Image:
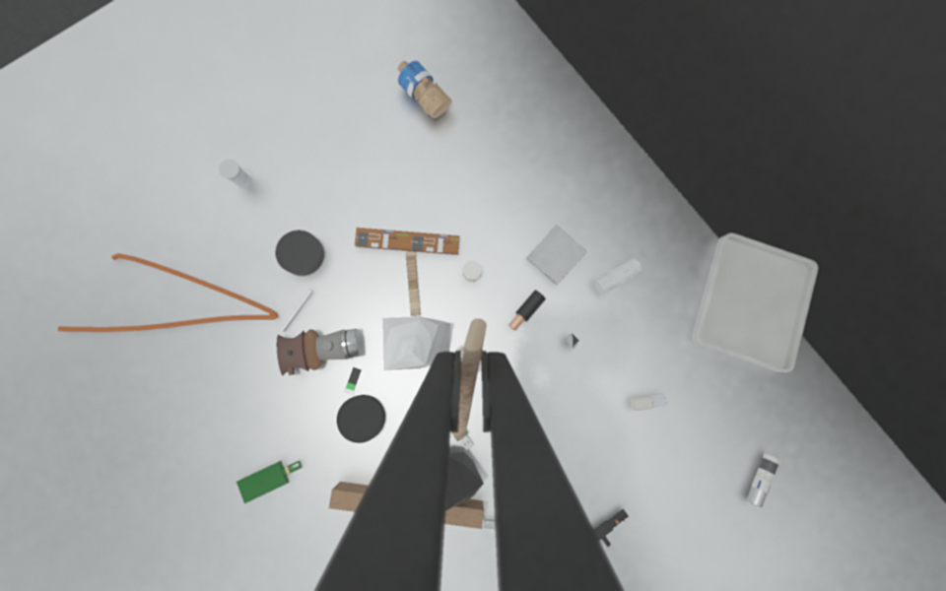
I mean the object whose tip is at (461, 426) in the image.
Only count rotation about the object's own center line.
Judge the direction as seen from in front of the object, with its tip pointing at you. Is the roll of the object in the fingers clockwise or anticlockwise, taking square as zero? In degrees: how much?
Anticlockwise, 14°
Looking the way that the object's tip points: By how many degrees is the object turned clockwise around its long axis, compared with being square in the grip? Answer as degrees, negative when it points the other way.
14
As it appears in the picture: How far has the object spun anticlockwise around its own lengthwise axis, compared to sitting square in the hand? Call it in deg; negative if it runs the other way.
-14
